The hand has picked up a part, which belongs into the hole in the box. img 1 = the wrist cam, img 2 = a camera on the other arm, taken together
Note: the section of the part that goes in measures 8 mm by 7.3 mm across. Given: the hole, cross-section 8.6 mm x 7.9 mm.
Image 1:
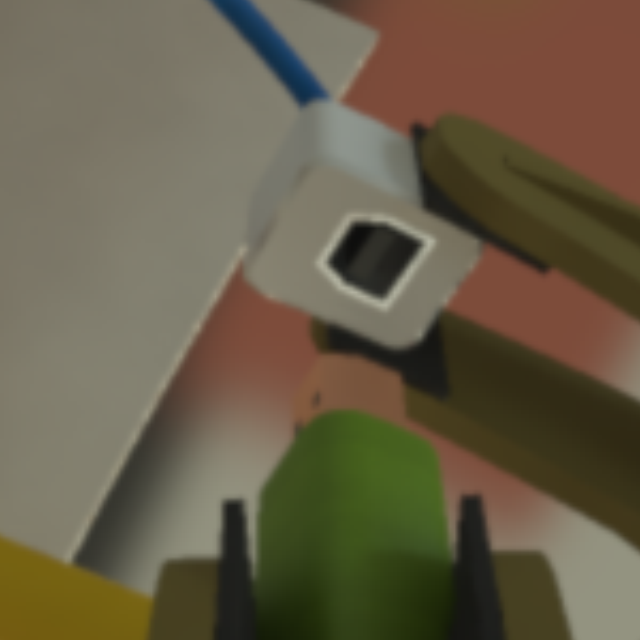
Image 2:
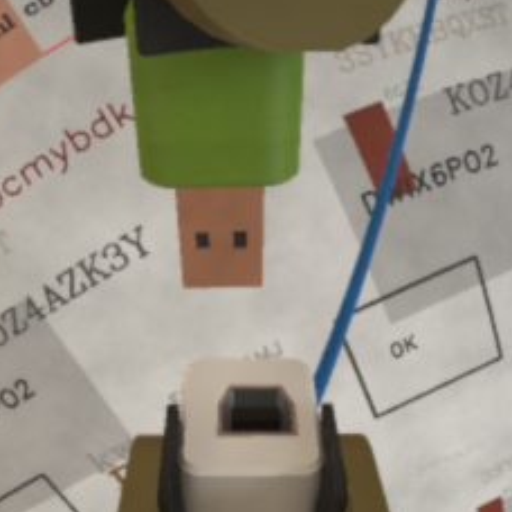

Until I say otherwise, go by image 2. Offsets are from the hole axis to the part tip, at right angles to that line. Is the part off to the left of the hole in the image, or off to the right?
It's off to the left.
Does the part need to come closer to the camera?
Yes.
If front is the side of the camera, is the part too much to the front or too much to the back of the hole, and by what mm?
Too much to the back, 1.8 mm.
